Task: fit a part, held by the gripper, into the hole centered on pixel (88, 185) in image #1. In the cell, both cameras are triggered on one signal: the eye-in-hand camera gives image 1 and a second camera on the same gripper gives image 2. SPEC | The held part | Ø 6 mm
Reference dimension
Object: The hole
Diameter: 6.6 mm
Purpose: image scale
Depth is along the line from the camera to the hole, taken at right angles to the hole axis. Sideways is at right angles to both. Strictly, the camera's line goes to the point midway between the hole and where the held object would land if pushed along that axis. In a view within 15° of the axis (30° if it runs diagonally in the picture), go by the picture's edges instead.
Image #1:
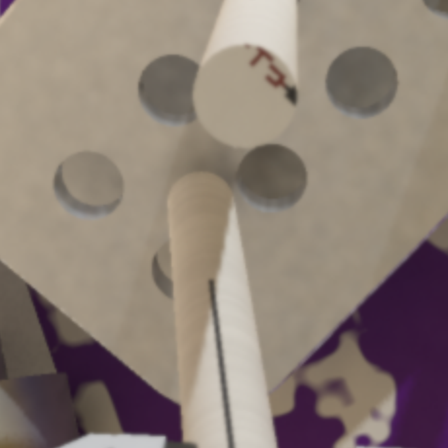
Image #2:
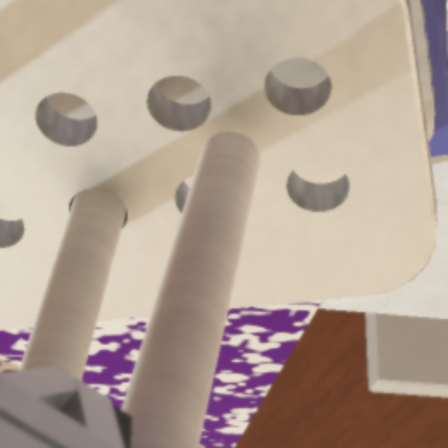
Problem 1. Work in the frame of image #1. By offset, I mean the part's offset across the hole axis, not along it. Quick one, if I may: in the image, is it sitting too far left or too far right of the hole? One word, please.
right
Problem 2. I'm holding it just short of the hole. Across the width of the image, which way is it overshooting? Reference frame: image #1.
To the right.
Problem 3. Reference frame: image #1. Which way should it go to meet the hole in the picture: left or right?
Left
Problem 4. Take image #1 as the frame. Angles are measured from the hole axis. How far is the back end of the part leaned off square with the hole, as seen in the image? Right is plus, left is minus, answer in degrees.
8°
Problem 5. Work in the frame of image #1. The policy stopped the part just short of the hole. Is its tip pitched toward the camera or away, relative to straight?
Its tip is pitched toward the camera.
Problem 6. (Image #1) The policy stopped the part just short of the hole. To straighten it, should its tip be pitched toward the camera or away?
Its tip should be pitched away from the camera.
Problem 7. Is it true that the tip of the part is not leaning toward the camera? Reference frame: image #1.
No
